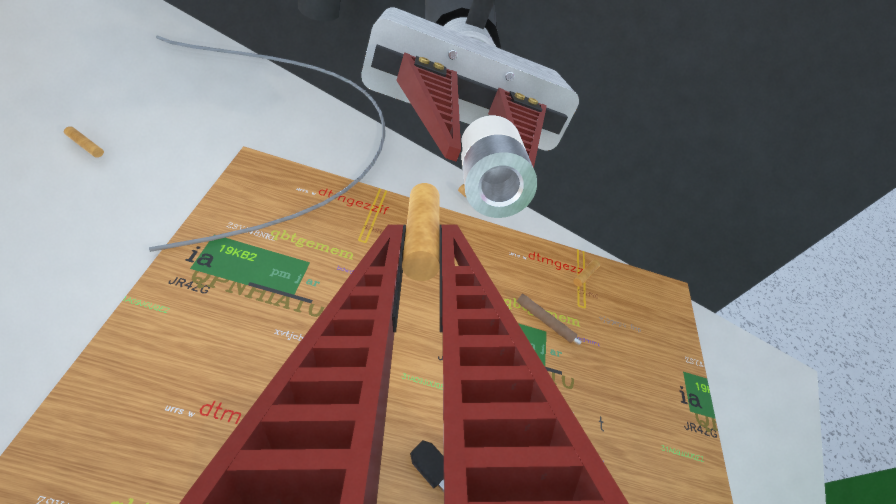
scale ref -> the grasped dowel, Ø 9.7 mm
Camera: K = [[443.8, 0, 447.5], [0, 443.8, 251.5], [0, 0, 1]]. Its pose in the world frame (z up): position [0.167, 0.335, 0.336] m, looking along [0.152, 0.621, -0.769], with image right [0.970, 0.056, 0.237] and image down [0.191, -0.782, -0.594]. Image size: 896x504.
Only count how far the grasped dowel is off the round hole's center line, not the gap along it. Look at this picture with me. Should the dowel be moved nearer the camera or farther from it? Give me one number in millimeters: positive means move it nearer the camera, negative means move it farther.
+0.6 mm

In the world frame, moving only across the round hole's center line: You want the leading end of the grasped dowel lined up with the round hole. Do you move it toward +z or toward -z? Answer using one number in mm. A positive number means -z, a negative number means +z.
-8.8

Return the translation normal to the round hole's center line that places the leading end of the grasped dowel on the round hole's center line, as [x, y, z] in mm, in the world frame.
[23.5, 2.7, 8.8]

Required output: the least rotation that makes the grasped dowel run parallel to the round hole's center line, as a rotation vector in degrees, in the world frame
[0, 0, 0]

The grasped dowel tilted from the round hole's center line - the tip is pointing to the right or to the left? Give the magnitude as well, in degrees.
0 deg

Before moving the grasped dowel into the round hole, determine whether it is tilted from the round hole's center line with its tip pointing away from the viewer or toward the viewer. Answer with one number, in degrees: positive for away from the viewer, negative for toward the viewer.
0

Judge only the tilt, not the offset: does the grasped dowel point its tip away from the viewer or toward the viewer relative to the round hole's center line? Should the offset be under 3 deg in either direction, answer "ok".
ok

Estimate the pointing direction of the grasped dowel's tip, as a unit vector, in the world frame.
[0.00, 0.96, -0.30]
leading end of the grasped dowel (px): [424, 196]
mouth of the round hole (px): [500, 186]
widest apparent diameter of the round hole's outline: 39 px
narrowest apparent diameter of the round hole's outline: 34 px
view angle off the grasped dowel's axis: 28 deg
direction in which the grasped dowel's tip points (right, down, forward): [-0.02, -0.57, 0.82]
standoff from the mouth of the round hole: 0.1 mm
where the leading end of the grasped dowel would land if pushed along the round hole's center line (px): [424, 196]
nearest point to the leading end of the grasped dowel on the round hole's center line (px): [500, 186]
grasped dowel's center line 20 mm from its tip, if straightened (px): [422, 228]
